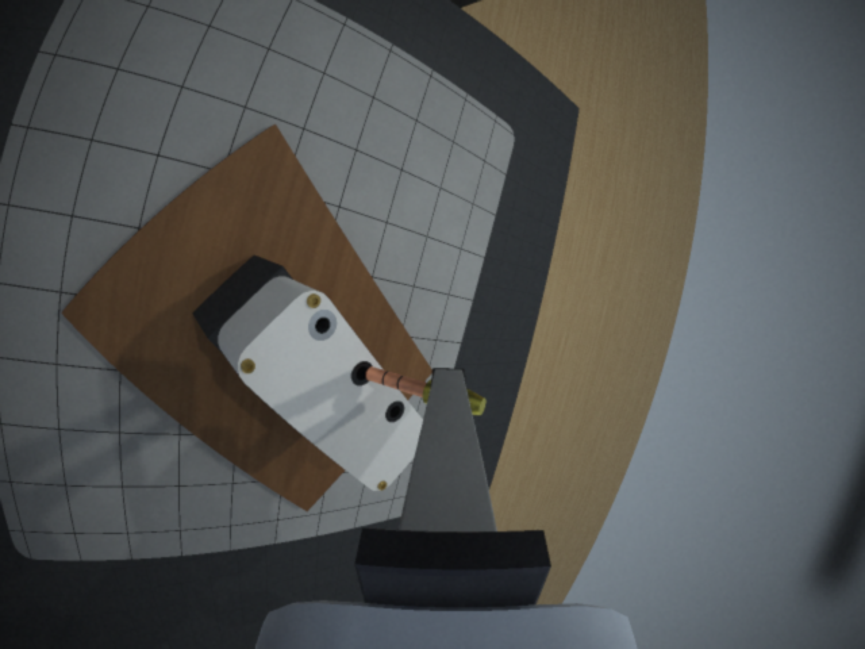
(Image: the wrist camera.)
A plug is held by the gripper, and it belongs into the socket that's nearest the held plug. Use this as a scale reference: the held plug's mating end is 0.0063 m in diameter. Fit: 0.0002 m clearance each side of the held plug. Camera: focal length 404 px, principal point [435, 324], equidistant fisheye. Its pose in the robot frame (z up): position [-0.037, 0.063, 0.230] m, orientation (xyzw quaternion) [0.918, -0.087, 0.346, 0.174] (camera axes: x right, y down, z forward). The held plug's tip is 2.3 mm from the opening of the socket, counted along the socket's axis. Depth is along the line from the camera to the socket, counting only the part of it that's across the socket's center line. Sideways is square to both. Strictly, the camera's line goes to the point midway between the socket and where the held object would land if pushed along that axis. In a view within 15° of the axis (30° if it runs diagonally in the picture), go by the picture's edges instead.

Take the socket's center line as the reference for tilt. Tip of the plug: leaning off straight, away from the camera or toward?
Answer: Toward

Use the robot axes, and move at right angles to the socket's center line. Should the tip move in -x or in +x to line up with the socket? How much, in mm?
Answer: -x, 2 mm

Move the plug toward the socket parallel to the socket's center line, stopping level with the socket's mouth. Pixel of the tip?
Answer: [366, 371]

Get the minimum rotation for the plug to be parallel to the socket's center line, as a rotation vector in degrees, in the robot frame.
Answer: [-2, -20, 0]

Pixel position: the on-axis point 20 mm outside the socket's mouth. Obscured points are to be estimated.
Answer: [388, 390]

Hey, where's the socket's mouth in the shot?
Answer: [362, 373]

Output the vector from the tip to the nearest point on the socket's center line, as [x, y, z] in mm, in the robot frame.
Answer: [-2.2, -0.3, 0.0]

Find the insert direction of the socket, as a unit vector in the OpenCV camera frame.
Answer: [-0.67, -0.26, 0.70]

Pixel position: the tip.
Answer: [369, 373]

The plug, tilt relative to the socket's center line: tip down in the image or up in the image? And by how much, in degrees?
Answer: Down, 13°

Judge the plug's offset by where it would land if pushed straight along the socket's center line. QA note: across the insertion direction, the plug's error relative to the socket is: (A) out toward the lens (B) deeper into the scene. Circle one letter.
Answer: B

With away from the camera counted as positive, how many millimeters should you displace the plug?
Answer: -1 mm

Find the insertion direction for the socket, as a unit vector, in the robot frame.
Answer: [0.00, 0.00, -1.00]
